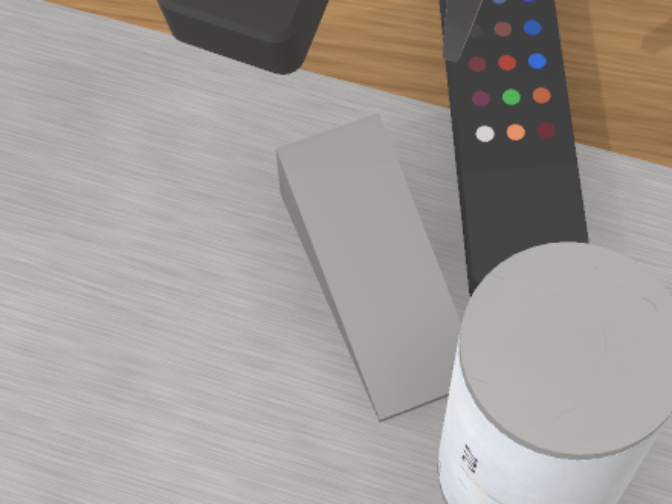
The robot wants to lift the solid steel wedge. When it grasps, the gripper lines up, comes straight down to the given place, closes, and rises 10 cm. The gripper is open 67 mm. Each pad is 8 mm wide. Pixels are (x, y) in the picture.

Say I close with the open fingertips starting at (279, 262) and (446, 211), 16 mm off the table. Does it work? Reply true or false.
true
